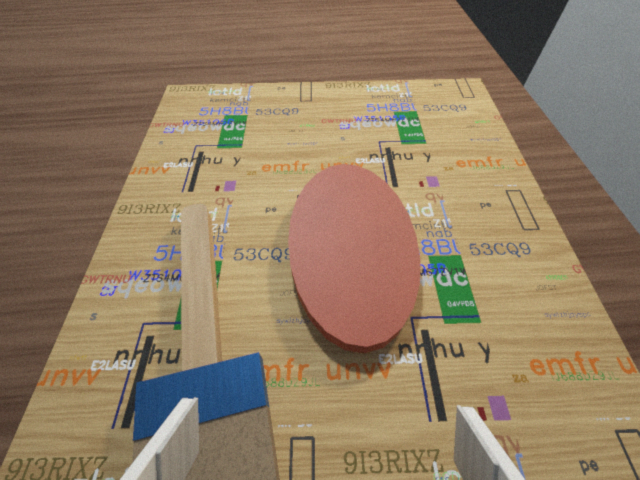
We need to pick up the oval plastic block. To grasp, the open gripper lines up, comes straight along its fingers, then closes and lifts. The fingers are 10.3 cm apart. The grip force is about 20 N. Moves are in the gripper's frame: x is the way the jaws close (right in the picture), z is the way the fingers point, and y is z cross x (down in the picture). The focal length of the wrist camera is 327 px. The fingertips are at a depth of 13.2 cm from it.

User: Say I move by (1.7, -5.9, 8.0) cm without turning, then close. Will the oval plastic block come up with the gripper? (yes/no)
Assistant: yes
